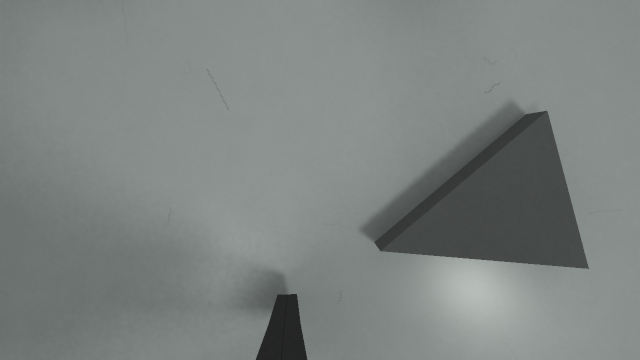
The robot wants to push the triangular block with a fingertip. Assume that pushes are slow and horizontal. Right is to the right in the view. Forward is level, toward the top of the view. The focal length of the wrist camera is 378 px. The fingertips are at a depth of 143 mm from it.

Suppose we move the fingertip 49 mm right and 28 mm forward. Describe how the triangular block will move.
It slides, and turns clockwise by about 5° (seen from above).

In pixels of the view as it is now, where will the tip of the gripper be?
(418, 232)

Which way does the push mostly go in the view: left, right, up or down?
right

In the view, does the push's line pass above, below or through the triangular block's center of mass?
Above it

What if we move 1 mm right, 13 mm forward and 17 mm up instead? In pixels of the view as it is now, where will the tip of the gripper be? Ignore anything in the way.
(289, 287)

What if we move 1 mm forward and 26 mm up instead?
(283, 335)
